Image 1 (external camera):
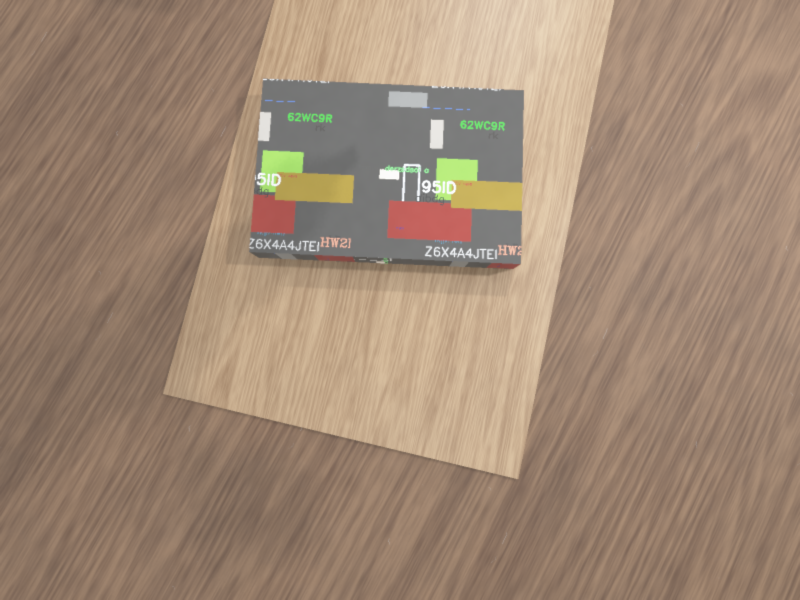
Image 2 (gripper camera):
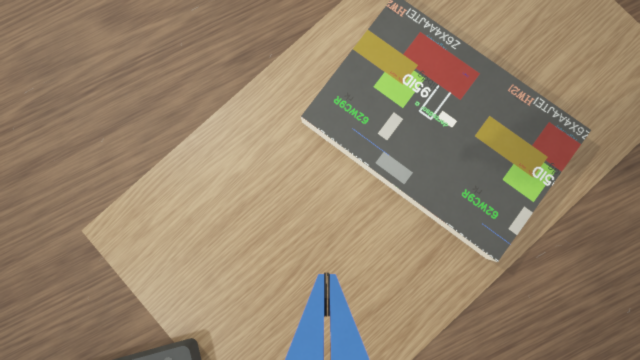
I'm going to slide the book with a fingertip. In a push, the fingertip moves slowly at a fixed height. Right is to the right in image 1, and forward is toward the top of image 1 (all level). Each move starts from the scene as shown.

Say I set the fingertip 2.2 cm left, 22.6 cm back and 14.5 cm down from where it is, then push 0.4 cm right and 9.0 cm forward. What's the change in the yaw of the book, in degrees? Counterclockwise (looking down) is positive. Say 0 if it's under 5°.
0

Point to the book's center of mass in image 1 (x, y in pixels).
(389, 175)

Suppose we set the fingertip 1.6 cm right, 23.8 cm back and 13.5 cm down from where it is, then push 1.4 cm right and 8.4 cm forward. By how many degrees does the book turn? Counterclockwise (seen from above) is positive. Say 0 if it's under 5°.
20
